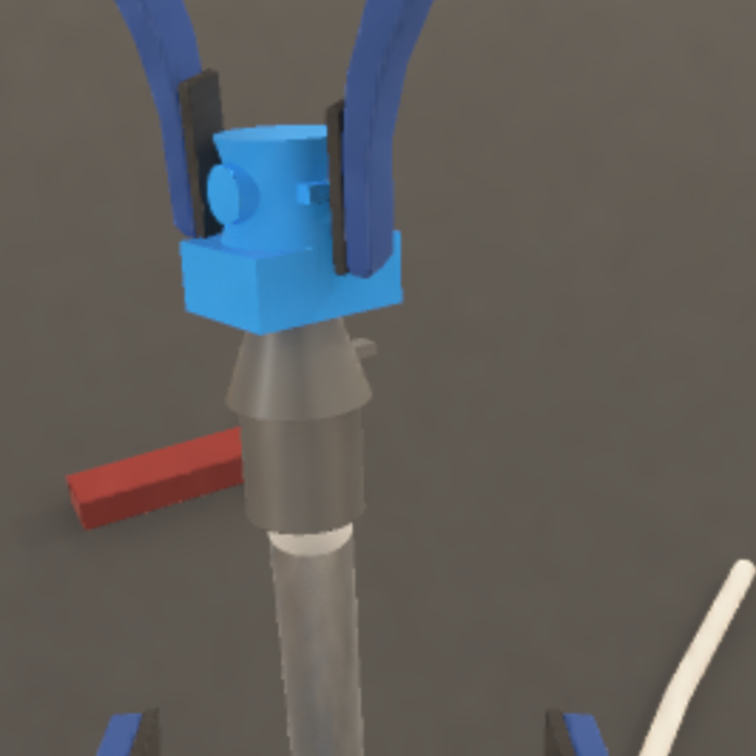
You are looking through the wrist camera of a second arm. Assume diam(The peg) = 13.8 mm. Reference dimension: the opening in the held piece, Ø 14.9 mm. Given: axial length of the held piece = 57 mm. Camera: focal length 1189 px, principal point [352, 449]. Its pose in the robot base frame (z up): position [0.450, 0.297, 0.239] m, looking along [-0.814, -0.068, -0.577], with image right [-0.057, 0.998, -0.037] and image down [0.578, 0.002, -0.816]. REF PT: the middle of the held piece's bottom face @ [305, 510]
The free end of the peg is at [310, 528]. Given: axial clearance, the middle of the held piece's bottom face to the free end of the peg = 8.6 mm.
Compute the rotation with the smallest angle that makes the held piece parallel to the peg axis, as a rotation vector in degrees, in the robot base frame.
[-1, 14, 0]
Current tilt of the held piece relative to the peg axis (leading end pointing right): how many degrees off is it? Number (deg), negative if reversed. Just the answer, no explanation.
-0.9
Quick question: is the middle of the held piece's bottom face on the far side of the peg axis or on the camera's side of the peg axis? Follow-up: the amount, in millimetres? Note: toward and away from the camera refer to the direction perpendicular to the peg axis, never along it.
Camera's side, 6.2 mm
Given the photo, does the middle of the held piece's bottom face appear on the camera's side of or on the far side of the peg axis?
Camera's side
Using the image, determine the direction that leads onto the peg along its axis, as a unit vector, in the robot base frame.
[0.00, 0.00, -1.00]
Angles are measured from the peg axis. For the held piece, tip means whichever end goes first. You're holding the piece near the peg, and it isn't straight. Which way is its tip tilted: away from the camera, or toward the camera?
toward
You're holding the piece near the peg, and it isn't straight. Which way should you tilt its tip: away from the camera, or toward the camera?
away
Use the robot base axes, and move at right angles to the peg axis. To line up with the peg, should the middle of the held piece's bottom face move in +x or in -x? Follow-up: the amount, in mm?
-x, 6.2 mm
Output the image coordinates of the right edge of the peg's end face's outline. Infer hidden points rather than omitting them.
[352, 525]
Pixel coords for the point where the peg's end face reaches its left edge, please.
[268, 532]
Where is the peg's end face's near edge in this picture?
[312, 556]
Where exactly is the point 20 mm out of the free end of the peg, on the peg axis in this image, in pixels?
[303, 428]
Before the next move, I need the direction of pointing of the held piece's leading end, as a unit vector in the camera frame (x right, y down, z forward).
[0.04, 0.93, 0.35]
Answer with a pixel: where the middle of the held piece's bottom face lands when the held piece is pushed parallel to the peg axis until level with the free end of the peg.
[308, 553]
